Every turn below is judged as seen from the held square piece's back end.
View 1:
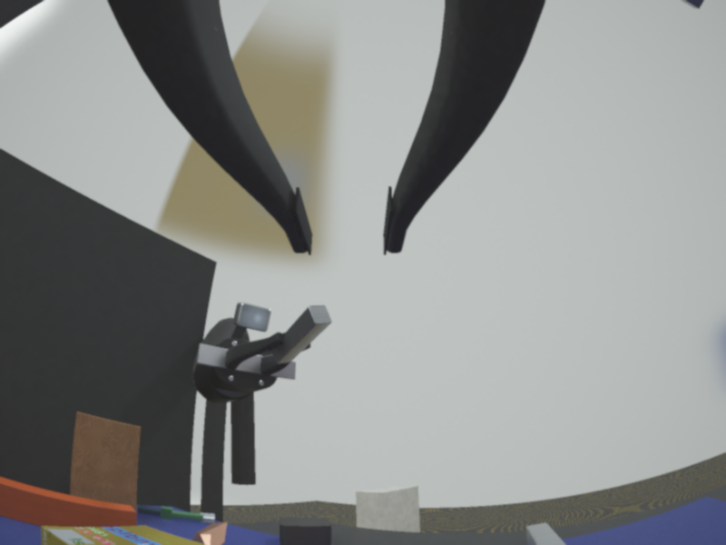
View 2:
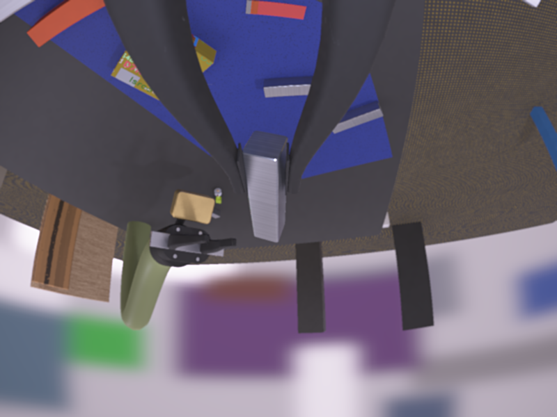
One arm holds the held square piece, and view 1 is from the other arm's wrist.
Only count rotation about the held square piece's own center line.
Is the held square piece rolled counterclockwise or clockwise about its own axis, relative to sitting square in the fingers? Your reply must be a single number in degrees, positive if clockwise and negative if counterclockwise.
17

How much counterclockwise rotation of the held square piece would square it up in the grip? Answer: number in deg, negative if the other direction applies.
17

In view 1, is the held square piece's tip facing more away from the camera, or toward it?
Toward
